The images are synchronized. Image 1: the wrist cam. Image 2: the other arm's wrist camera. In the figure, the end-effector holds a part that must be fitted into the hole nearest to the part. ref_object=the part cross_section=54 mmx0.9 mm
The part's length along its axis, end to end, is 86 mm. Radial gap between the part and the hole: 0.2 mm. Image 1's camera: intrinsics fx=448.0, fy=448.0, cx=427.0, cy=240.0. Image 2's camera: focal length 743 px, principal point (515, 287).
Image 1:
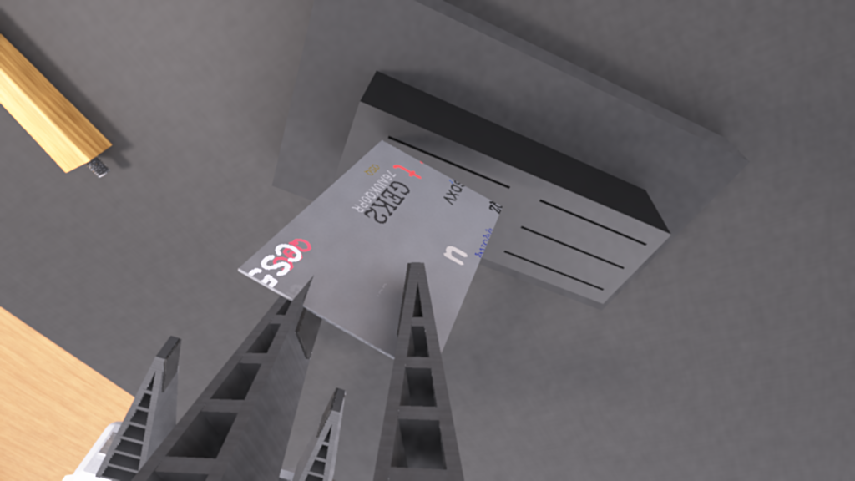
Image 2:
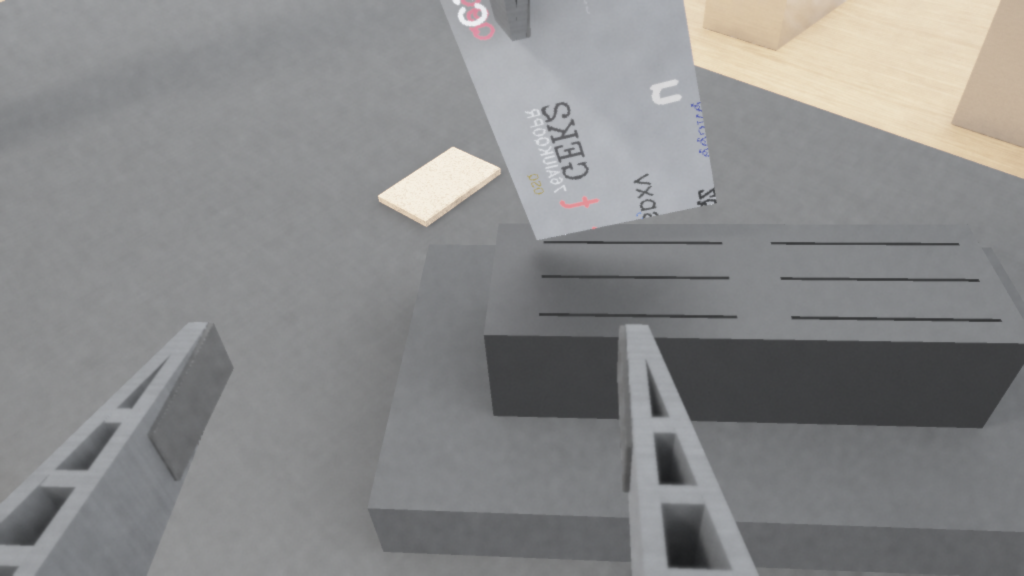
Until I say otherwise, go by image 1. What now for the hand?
Swing the part's back end 15° to the right and 2° away from the viewer, pivoting on its tip. Shift the part 3 mm to the right. Then push it straight in.
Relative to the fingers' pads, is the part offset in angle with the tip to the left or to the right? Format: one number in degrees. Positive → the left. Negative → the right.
-15
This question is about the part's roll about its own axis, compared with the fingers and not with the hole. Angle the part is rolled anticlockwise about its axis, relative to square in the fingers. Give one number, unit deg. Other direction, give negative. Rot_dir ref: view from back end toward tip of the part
-25
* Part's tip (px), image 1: (441, 174)
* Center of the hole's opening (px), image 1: (450, 162)
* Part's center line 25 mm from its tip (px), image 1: (419, 204)
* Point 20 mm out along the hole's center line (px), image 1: (448, 188)
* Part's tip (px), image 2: (624, 221)
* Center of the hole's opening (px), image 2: (632, 242)
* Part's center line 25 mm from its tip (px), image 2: (605, 155)
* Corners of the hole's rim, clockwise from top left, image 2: (547, 240), (718, 241), (719, 244), (546, 243)
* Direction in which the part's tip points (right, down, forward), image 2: [0.31, 0.66, 0.68]
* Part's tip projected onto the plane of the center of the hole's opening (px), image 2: (622, 245)
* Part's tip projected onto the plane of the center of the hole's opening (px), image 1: (442, 162)
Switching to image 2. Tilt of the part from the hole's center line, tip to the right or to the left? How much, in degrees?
14° right
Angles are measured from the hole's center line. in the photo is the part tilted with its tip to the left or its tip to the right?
right
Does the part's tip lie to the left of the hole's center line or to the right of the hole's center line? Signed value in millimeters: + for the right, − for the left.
-3
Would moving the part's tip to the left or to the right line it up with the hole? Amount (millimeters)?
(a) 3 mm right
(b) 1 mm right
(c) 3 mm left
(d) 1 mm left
a
